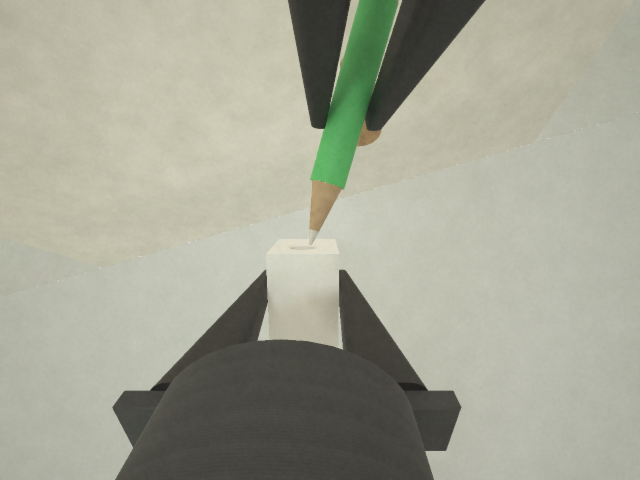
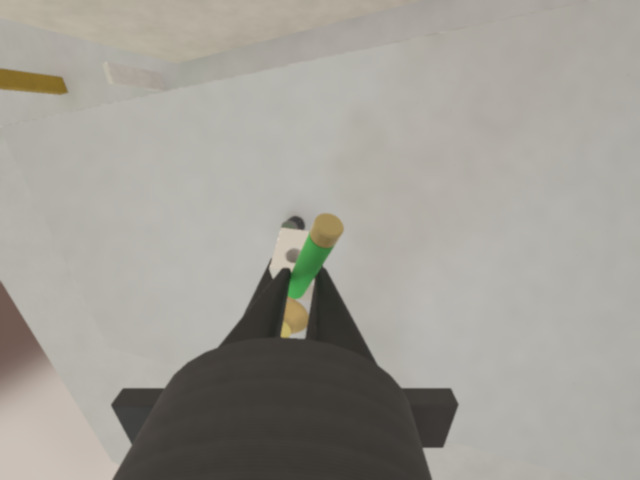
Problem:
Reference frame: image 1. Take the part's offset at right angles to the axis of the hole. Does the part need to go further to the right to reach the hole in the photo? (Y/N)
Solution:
N
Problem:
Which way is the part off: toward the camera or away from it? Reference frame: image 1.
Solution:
Toward the camera, 45.8 mm.
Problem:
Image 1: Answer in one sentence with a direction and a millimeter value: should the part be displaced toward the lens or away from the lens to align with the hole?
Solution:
It should be displaced 45.8 mm away from the lens.
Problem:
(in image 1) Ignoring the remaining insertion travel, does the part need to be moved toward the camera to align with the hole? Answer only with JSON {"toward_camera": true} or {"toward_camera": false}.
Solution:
{"toward_camera": false}
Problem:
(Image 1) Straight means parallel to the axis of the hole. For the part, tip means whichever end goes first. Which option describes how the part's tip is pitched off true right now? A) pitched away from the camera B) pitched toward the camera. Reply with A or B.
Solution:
B
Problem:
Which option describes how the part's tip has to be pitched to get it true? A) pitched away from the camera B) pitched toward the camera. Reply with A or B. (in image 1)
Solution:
A
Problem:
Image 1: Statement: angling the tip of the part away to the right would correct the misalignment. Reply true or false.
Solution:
true
